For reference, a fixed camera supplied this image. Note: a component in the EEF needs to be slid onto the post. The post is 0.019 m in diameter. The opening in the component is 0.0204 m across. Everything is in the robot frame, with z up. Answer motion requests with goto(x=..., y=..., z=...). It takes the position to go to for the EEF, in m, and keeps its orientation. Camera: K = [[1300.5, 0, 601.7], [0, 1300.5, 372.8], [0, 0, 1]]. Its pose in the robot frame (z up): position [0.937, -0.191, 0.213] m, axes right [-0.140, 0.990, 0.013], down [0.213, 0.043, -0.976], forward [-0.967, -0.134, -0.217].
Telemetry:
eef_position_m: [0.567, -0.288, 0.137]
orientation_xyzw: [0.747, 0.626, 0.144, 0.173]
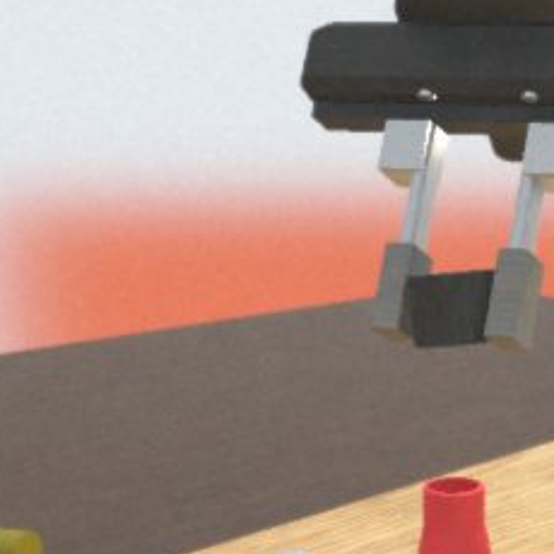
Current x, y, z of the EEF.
[0.567, -0.288, 0.137]
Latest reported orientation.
[0.747, 0.626, 0.144, 0.173]
